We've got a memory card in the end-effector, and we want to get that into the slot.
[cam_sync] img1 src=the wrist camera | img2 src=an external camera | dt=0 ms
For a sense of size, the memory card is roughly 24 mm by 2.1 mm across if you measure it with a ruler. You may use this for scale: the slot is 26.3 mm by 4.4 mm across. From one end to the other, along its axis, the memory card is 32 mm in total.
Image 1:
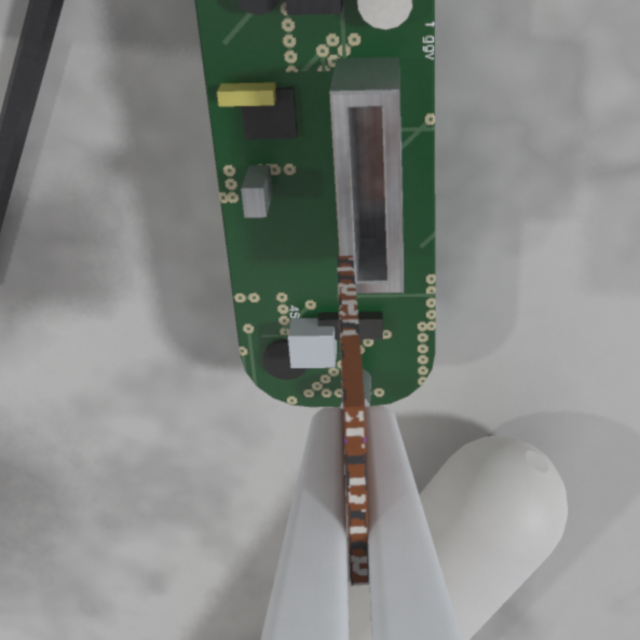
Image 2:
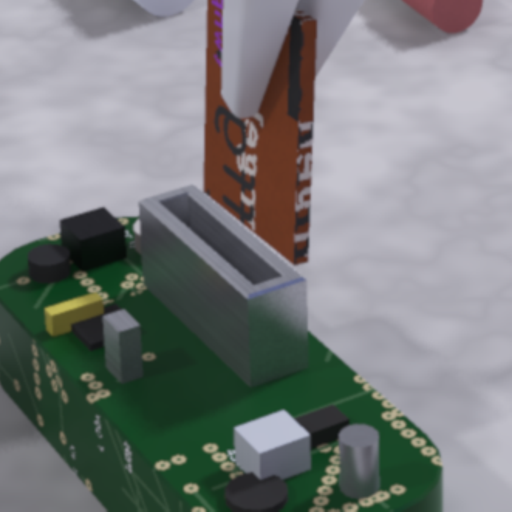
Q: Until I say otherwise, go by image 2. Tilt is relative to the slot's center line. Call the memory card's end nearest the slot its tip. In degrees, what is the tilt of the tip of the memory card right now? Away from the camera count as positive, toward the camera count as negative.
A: -4°
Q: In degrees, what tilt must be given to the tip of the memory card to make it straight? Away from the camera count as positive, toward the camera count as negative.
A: +4°
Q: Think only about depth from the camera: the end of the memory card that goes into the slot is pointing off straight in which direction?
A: Toward the camera
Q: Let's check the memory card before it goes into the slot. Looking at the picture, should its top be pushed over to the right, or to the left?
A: Left
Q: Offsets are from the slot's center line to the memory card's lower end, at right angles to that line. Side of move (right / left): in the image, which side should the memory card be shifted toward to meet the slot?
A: Left
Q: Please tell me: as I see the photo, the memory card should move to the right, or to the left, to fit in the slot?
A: To the left
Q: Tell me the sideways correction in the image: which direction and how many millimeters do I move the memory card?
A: Left, 4.6 mm
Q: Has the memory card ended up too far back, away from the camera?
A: No
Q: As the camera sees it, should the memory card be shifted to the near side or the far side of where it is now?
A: the far side
